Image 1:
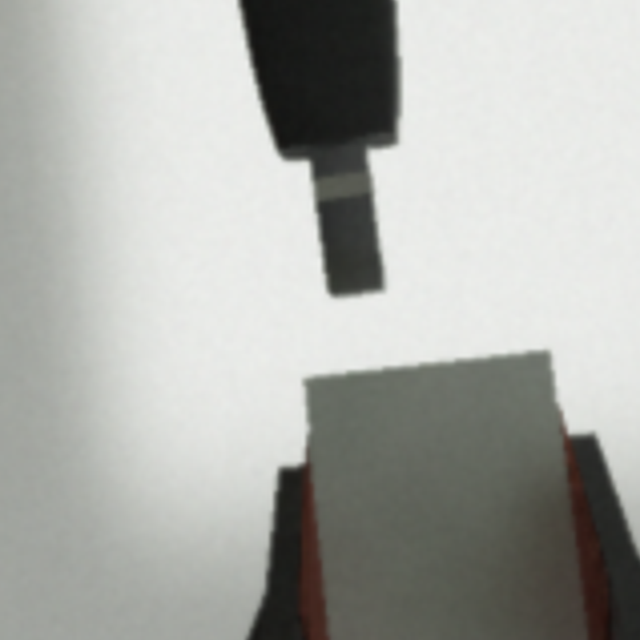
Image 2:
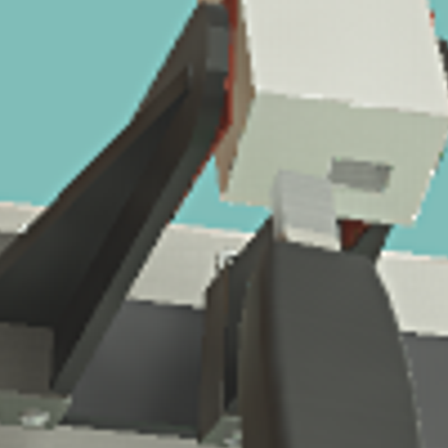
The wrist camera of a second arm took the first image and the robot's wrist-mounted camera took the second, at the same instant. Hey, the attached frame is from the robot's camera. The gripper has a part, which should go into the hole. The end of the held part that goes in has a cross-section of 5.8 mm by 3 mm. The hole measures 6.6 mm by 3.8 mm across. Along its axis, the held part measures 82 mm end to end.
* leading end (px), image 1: (358, 295)
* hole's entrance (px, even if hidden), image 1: (458, 364)
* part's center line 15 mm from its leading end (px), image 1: (337, 142)
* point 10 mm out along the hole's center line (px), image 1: (446, 257)
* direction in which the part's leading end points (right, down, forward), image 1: [0.13, 0.98, -0.15]
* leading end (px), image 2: (299, 183)
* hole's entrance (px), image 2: (358, 176)
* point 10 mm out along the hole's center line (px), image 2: (369, 236)
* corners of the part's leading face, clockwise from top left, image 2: (280, 168), (326, 178), (318, 197), (272, 187)
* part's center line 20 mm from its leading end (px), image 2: (315, 314)
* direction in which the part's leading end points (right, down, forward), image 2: [-0.07, -0.70, 0.71]
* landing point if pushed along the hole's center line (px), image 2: (292, 135)
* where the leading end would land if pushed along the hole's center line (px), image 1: (367, 378)
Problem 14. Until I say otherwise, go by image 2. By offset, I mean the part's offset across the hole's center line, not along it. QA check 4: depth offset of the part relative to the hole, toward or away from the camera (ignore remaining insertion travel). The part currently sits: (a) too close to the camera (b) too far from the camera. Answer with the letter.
a
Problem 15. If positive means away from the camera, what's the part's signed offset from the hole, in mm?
-7 mm
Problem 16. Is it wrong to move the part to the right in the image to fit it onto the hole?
No
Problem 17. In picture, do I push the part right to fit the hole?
Yes
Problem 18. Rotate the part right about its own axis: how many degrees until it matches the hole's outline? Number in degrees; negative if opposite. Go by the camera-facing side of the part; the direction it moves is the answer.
-4
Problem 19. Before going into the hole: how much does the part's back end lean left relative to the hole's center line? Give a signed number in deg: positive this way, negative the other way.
1
